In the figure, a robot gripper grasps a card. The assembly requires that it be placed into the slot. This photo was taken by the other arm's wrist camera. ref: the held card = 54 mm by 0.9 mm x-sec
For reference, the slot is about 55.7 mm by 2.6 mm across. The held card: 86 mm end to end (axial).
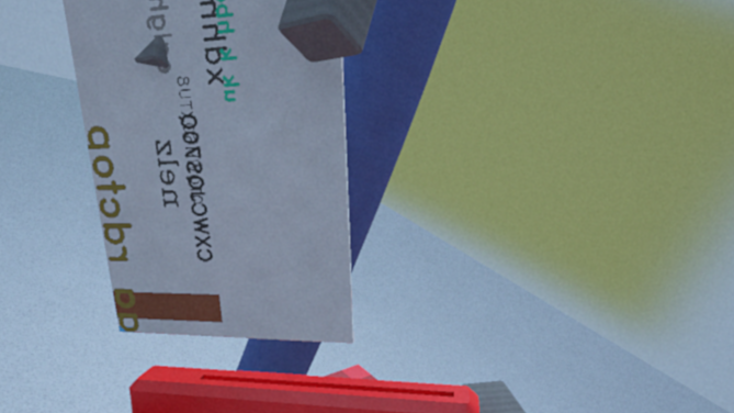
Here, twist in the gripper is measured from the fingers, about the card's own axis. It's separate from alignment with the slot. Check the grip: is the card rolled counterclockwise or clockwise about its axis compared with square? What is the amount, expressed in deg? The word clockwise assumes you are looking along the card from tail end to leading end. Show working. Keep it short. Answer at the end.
Across its leading end, its midline runs from (125, 331) to (346, 342)
Square in the fingers, that would run from (157, 314) to (324, 365)
So it's rolled about 25° counterclockwise
=> 25 deg counterclockwise

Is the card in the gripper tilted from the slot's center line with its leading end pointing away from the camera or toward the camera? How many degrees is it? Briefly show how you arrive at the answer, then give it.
Leading end at (230, 336)
50 mm back along its center line: (204, 96)
If it were straight, that would be at (213, 96)
The difference has a component of 2.1 px toward the camera
At about 0.58 px/mm, that's 2.1 / 0.58 = 3.6 mm
Its tail end leans asin(3.6 / 50) = 4° that way, so its leading end points away from the camera
=> 4 deg away

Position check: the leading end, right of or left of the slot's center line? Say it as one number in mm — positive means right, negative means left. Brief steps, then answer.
Leading end at (230, 336), slot at (320, 385)
Gap along the axis ≈ 10.6 mm
Pushed straight in, it lands at (233, 382)
Its miss has a component of 86.7 px left
Scale that way ≈ 4.58 px/mm
Offset = 86.7 / 4.58 = 18.9 mm
=> -18.9

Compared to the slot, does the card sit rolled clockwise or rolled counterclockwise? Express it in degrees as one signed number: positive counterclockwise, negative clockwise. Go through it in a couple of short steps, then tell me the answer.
Across its leading end, its midline runs from (125, 331) to (346, 342)
Matched to the slot, that would run from (125, 332) to (347, 342)
So it's rolled about 1° clockwise
=> -1

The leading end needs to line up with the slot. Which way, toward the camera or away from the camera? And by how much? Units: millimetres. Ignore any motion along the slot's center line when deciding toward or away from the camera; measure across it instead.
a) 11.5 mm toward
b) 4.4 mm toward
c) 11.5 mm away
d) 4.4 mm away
b

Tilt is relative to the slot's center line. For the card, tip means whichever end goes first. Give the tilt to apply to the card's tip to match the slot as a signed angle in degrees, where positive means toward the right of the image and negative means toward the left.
-2°

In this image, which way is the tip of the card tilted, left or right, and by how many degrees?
Right, 2 degrees

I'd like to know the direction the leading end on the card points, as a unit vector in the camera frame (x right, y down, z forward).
[0.06, 0.95, 0.30]

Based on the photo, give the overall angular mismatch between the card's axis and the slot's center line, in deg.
5
